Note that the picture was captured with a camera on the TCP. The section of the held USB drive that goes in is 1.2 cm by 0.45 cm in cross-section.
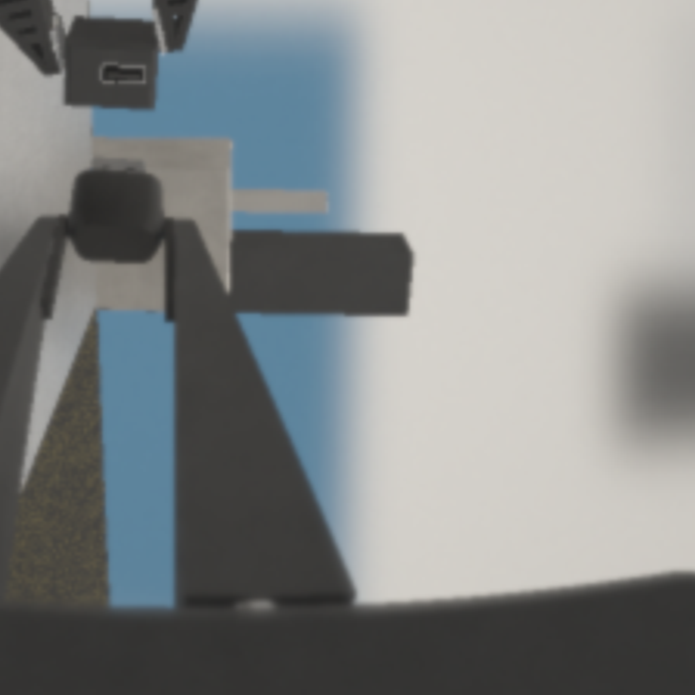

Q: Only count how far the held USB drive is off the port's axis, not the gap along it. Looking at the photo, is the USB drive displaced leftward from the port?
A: No
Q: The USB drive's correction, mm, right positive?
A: -1.5 mm
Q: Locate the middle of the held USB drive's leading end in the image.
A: (118, 167)
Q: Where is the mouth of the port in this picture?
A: (123, 74)
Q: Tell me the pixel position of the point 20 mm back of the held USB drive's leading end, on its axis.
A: (116, 206)
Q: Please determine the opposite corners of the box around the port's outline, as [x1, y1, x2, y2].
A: [102, 64, 145, 83]
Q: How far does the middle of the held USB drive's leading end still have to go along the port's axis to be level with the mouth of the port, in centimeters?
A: Can't tell exactly from this far: roughly 6.60 to 9.30 cm. A closer look would settle it.
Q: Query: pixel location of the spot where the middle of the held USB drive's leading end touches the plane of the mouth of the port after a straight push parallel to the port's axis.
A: (129, 71)
